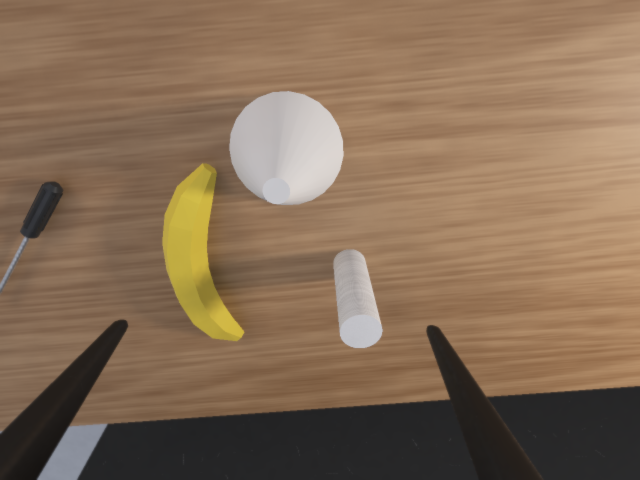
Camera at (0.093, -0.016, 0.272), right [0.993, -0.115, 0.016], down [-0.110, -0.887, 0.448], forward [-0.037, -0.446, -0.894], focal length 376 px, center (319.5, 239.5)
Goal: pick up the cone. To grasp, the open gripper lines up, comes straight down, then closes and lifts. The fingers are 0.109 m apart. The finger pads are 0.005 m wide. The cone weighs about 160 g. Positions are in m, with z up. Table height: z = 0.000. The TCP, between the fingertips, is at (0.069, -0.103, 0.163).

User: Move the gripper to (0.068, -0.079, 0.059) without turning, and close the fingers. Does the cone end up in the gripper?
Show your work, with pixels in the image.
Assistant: Open fingertips: (191, 174) and (377, 180)
Their height above the table: 0.059 m
Way in: clear.
The fingers overlap it by 0.027 m from their tips.
Width at the pads: 0.035 m
Once gripped, the pads press on it about 20° from head-on.
Weight: about 160 g
Center of mass: (284, 161), 0.001 m horizontally from the middle of where it's gripped
The pads can hold that.
Answer: Yes.
